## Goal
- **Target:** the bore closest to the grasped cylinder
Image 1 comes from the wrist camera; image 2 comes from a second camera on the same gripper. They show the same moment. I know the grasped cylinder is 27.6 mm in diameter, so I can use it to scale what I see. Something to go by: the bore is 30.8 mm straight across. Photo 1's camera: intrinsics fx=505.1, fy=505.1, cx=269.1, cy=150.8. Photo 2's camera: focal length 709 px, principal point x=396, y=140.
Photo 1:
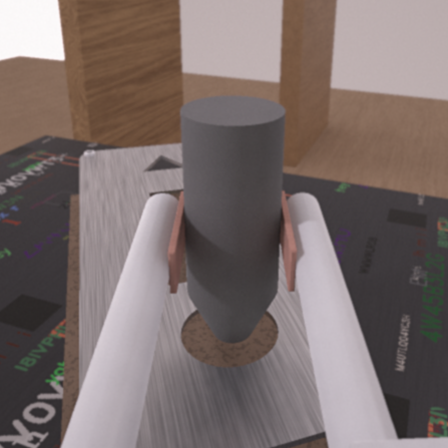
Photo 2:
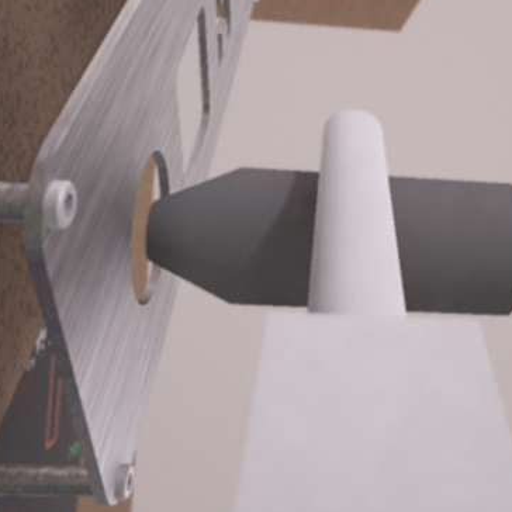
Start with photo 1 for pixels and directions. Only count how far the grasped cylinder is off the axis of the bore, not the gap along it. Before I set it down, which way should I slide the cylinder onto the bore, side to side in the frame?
Left
